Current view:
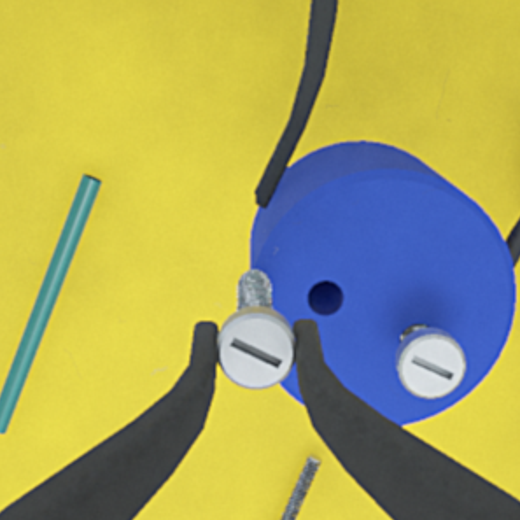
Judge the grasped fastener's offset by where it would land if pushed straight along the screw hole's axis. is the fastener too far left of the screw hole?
yes

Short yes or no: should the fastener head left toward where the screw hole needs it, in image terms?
No

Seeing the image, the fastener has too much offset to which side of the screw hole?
The left

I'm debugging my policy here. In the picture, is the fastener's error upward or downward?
Upward
